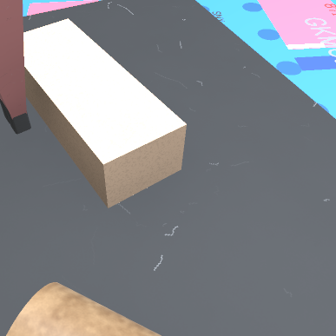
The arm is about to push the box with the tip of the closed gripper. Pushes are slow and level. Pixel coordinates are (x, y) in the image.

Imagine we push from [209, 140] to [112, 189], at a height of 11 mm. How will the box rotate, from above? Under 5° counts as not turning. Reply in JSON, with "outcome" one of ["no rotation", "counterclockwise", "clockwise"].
{"outcome": "clockwise"}
